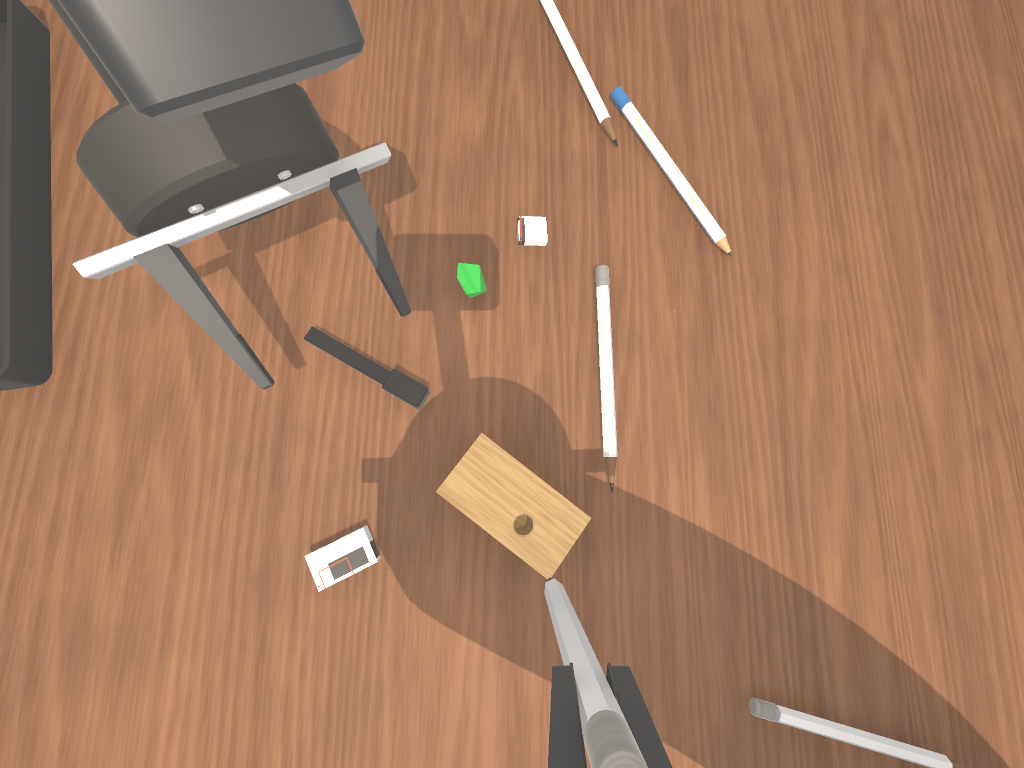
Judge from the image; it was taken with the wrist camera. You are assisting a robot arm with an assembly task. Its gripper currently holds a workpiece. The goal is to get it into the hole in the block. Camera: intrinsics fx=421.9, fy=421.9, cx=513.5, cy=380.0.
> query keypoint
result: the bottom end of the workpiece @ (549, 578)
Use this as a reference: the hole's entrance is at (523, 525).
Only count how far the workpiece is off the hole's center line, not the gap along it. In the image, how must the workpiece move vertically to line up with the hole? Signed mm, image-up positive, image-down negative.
+21.8 mm

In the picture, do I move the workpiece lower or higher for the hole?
Move it higher in the picture.

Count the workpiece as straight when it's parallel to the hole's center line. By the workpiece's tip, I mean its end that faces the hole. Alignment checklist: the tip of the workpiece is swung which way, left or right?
right

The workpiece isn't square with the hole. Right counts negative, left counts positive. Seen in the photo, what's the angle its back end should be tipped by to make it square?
-6°

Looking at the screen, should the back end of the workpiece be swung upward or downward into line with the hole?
downward

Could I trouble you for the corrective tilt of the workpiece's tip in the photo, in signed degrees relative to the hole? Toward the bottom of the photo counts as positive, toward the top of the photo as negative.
-4°

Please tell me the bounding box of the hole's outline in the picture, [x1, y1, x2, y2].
[514, 515, 533, 535]

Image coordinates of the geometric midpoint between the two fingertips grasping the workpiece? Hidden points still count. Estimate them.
(588, 678)

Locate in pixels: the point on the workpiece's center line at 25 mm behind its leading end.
(554, 592)

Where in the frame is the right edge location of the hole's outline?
(533, 525)

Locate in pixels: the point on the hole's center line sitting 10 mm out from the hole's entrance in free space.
(526, 528)

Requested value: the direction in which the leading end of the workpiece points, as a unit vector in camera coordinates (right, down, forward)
[0.00, 0.23, 0.97]

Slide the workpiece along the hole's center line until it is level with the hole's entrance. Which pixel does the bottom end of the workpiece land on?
(545, 572)

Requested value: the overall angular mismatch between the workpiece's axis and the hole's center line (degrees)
7
